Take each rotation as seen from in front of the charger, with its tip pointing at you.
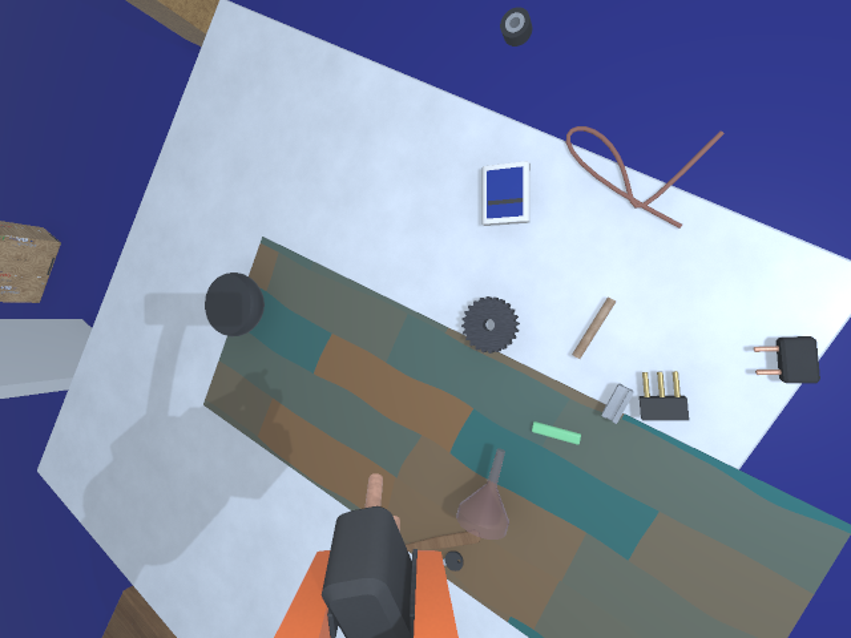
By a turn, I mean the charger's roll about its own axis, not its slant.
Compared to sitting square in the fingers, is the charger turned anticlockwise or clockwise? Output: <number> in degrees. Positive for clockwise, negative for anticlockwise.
14
